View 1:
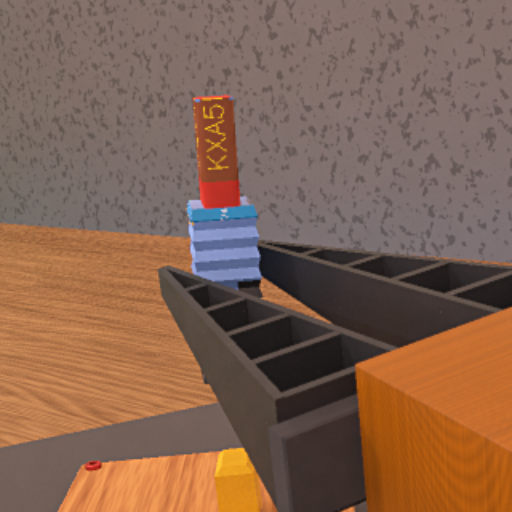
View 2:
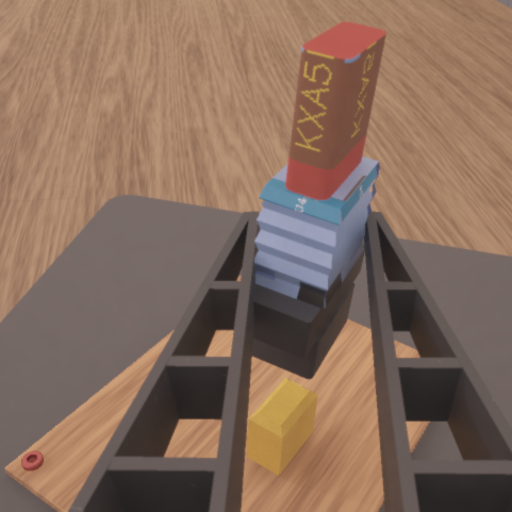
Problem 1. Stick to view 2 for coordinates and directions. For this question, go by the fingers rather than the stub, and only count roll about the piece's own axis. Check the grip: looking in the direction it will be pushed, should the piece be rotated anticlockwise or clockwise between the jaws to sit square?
It should be rotated anticlockwise between the jaws.

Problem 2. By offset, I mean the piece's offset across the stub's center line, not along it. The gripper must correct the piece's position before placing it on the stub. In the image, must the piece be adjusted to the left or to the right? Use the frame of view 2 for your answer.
To the left

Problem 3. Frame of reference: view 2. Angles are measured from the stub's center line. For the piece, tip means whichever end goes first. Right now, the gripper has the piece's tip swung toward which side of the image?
Left

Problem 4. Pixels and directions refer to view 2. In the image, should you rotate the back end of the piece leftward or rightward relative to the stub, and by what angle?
Leftward, 2°

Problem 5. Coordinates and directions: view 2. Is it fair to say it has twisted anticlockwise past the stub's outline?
Yes

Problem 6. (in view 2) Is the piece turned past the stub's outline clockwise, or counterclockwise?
counterclockwise

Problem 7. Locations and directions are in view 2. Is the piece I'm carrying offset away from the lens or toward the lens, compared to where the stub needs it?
It's offset toward the lens.

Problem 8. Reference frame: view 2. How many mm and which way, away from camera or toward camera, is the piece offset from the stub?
1.2 mm toward the camera.
